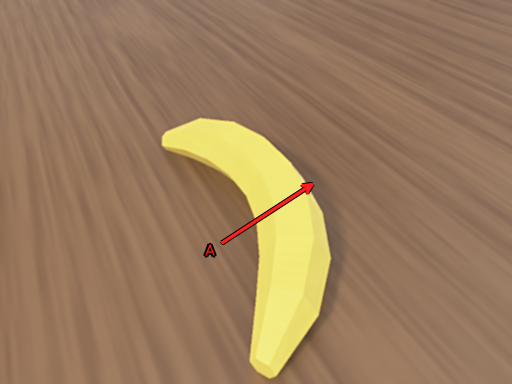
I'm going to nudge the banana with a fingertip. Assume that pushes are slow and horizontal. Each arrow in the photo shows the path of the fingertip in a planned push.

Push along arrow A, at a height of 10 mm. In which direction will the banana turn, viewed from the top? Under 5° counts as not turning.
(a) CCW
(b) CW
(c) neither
a
